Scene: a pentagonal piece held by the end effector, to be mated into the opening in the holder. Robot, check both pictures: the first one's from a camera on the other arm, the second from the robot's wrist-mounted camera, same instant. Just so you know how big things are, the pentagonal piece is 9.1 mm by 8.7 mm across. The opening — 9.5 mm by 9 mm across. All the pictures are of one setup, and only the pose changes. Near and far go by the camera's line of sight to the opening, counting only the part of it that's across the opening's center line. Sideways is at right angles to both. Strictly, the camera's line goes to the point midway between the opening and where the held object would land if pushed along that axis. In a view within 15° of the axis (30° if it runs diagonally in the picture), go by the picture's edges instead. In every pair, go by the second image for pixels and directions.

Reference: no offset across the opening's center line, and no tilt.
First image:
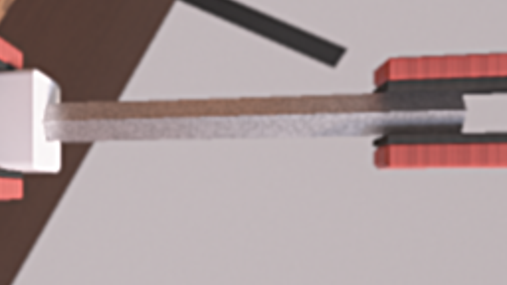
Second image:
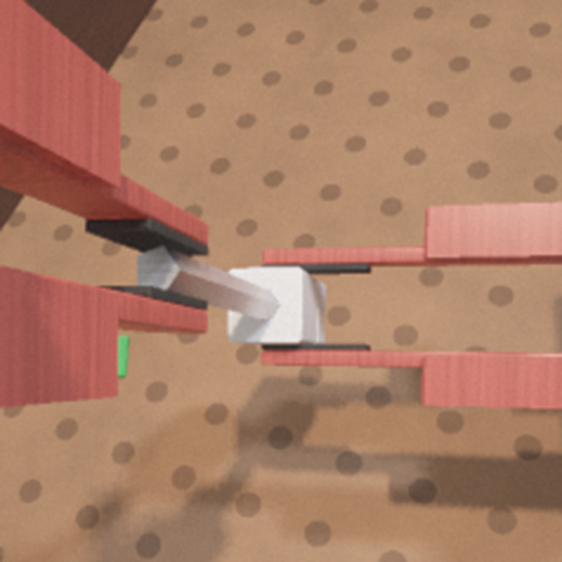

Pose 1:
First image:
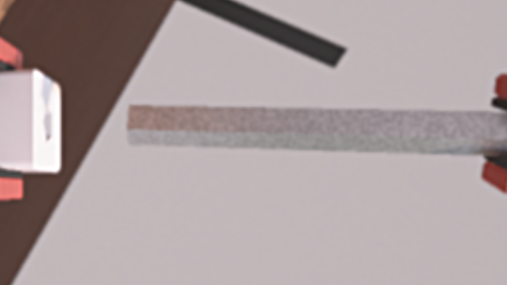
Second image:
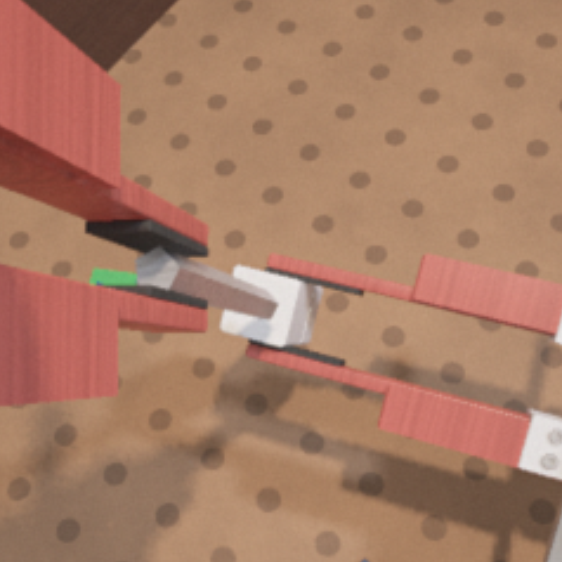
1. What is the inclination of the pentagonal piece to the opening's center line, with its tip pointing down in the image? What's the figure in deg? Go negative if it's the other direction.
3

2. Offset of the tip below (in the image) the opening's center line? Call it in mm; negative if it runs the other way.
0.6

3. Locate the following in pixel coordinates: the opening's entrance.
[259, 306]

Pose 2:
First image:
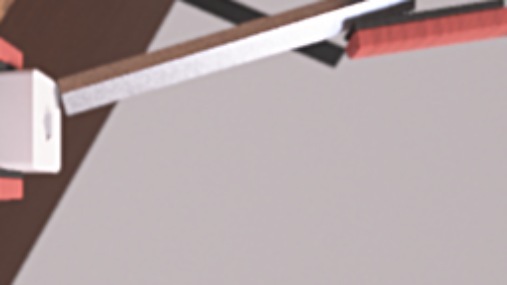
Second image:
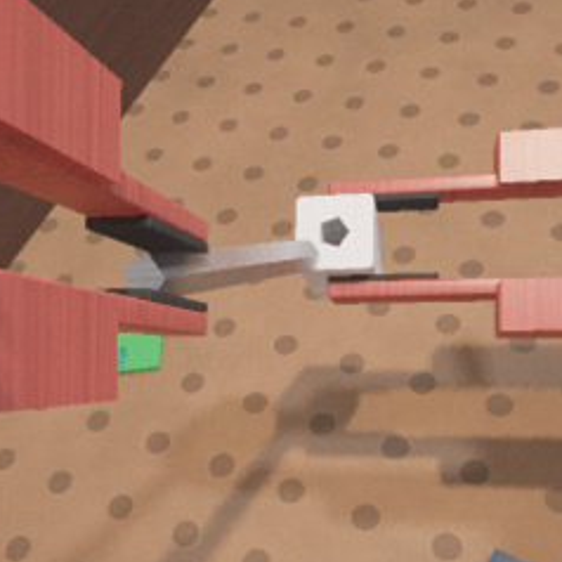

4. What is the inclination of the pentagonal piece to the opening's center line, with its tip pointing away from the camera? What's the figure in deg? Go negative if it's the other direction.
9

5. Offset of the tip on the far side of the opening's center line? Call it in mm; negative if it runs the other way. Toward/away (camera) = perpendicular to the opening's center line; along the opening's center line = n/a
-2.2

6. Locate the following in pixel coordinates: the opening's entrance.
[333, 231]

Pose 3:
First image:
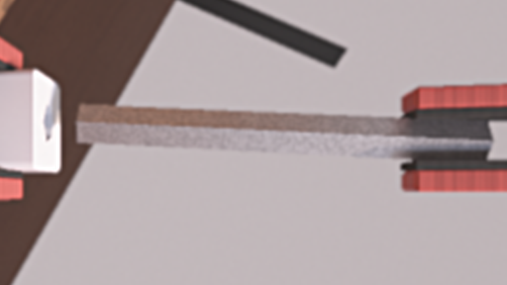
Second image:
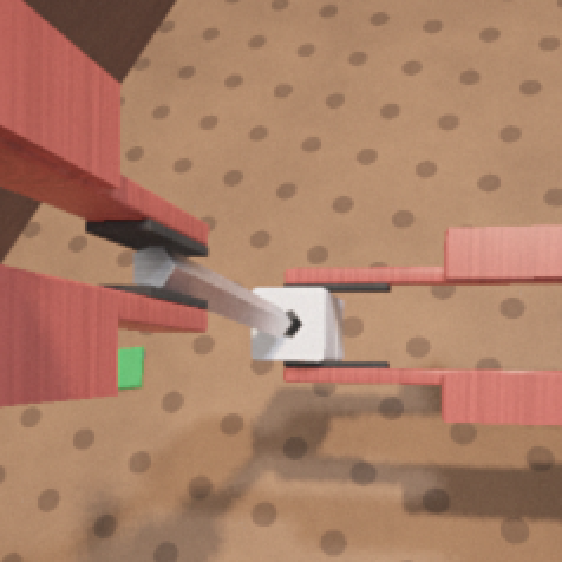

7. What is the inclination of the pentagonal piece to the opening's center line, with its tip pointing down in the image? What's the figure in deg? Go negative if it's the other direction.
4

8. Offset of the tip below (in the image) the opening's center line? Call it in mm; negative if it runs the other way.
-0.1

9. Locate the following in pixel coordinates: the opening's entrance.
[287, 324]

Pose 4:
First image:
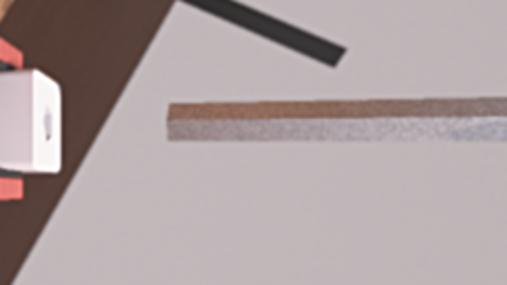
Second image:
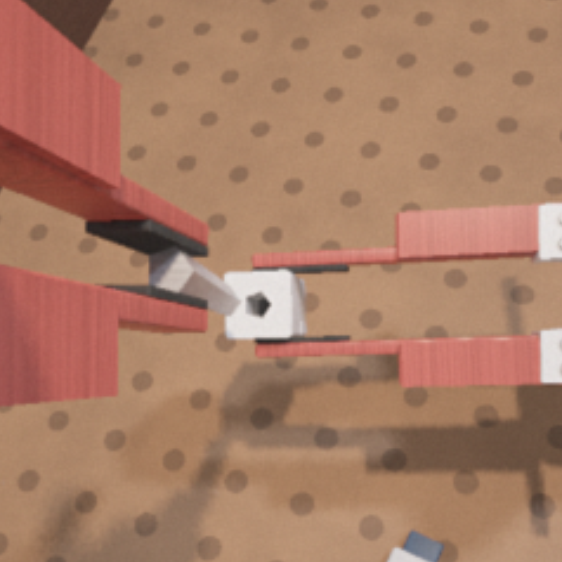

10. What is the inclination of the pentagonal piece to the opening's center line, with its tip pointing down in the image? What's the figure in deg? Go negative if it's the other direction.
2

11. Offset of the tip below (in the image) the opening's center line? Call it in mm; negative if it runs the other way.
0.0

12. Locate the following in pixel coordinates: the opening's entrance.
[257, 305]
